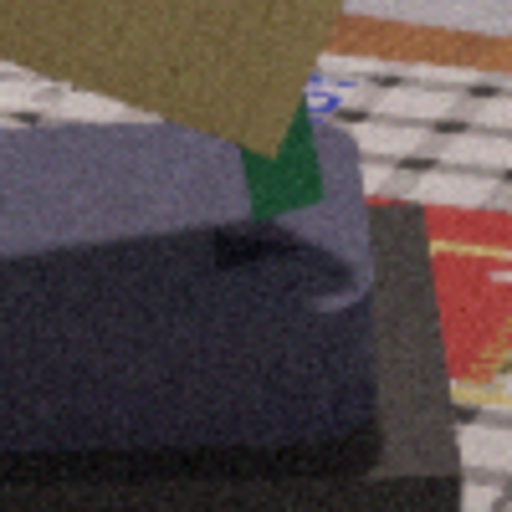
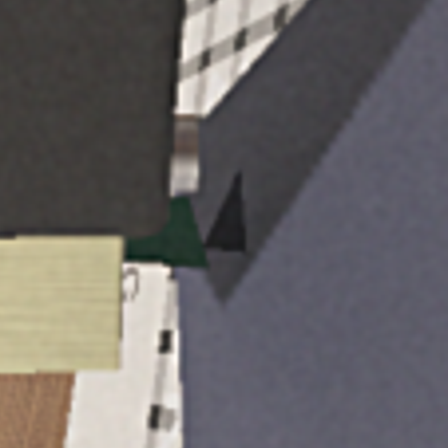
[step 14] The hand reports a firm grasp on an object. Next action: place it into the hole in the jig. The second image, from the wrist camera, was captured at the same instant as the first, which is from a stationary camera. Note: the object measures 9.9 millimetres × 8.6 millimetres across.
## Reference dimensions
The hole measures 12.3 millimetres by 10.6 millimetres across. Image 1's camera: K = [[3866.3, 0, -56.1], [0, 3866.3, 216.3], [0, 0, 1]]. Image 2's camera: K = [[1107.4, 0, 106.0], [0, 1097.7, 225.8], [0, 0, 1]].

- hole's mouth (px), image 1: (246, 250)
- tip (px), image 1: (277, 210)
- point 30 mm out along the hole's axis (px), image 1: (240, 5)
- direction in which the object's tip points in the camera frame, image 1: [0.21, 0.97, 0.14]
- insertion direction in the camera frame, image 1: [0.05, 0.92, 0.38]
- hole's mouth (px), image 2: (228, 222)
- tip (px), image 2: (185, 244)
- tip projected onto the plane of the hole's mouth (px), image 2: (214, 250)
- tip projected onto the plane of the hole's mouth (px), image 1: (278, 242)

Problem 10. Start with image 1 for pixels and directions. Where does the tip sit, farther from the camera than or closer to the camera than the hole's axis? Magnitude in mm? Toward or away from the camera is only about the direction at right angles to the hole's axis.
farther, 2.1 mm

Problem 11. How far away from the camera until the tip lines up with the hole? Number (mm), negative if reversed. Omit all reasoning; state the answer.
-2.1

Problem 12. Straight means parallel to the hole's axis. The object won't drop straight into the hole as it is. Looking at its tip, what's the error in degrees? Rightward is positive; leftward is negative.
+10°

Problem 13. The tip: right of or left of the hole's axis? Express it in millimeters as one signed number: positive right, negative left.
3.7

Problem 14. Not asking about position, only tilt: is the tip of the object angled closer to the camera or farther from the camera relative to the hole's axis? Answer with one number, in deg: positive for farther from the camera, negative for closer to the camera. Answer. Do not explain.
-13

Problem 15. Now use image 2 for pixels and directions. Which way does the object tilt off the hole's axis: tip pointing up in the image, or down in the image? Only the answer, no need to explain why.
up
